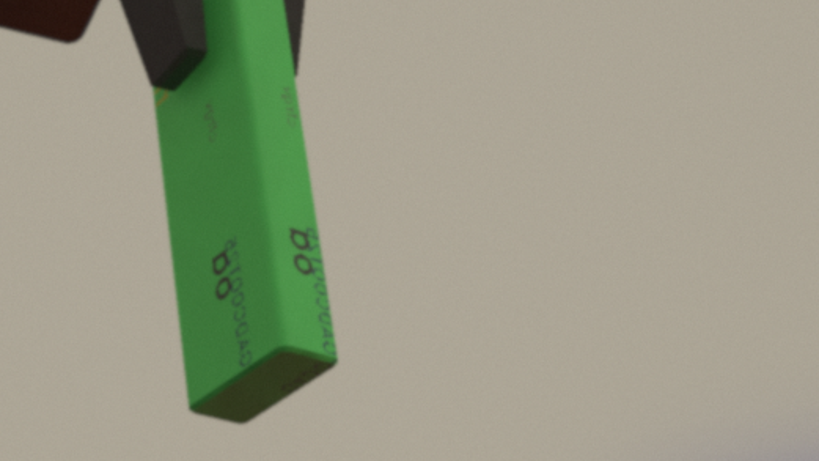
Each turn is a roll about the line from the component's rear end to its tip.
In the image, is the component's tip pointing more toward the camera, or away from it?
toward

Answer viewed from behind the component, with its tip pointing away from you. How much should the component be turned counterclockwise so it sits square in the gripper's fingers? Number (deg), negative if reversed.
-8
